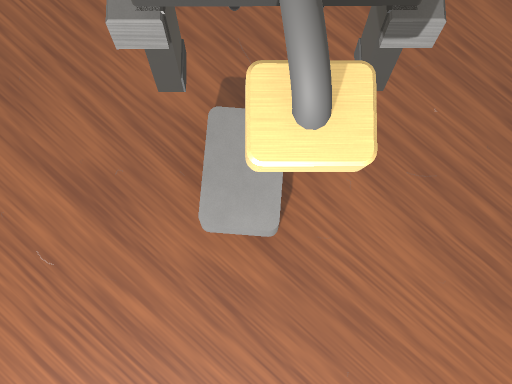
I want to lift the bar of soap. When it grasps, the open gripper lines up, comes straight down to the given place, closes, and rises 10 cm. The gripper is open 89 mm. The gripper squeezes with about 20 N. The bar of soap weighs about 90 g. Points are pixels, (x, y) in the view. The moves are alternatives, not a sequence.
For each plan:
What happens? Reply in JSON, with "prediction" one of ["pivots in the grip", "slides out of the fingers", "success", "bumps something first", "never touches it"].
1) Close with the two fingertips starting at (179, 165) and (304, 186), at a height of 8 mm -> {"prediction": "success"}
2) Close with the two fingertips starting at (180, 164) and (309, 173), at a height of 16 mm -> {"prediction": "success"}
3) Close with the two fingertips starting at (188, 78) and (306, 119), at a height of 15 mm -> {"prediction": "slides out of the fingers"}
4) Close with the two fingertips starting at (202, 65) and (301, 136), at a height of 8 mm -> {"prediction": "slides out of the fingers"}
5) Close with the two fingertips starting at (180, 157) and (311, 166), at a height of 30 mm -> {"prediction": "never touches it"}
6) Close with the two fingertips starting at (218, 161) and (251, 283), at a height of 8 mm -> {"prediction": "bumps something first"}
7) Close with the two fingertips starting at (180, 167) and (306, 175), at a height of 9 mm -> {"prediction": "success"}
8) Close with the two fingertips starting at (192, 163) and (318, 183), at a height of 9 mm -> {"prediction": "success"}
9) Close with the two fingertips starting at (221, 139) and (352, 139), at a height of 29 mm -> {"prediction": "never touches it"}
